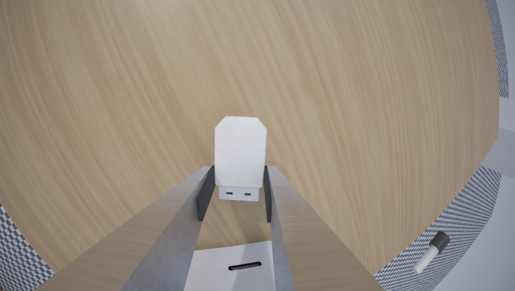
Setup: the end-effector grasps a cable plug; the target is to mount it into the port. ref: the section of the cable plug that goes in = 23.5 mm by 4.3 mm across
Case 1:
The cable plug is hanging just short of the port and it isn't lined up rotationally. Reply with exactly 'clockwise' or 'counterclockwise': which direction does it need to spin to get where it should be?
counterclockwise

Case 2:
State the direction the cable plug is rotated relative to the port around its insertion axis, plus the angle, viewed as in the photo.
clockwise, 15°

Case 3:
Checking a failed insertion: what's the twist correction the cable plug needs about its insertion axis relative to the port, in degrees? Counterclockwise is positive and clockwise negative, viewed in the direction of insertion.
15°

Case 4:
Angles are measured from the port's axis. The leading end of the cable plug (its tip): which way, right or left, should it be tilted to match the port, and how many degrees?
Right, 3°

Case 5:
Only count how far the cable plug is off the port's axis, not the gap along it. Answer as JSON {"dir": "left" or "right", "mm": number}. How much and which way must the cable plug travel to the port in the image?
{"dir": "right", "mm": 2.8}

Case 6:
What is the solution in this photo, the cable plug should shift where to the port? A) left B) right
B
